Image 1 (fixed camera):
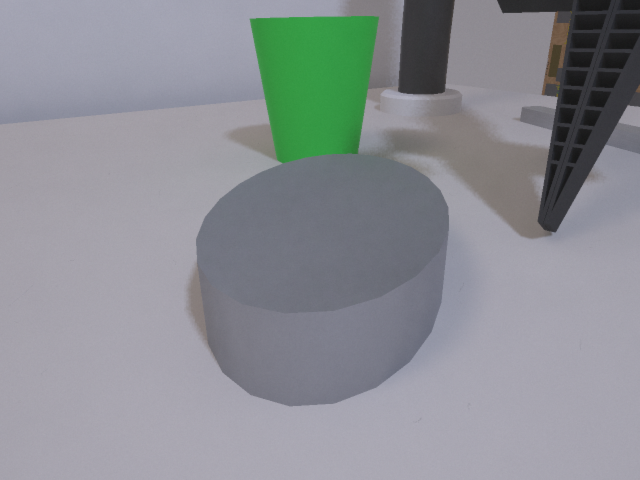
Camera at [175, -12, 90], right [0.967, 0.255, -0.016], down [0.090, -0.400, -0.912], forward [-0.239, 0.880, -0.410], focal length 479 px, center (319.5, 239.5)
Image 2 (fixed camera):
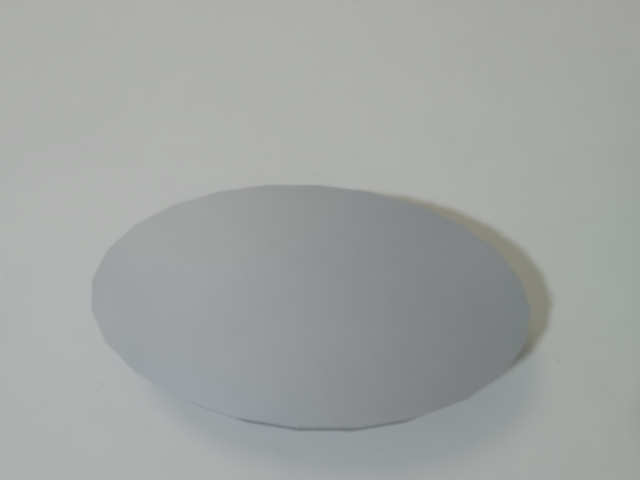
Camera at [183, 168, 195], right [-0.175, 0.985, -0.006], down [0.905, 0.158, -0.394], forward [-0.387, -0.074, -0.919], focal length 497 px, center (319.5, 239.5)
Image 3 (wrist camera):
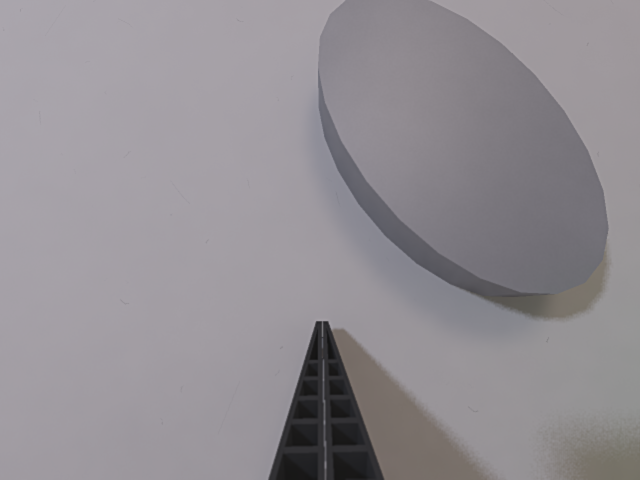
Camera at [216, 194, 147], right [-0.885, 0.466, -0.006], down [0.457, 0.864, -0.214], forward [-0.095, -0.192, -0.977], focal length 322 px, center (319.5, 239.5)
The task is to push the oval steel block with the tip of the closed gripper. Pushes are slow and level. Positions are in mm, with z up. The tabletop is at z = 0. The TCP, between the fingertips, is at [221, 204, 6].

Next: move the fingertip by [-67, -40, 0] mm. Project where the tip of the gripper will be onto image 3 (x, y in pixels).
[409, 188]

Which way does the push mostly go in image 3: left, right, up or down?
up

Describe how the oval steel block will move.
It slides along with almost no turn.

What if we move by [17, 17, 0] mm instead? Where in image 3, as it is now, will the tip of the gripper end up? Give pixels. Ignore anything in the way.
[305, 394]

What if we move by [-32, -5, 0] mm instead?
[382, 291]

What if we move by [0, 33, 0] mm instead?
[361, 413]

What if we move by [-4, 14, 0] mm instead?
[346, 363]
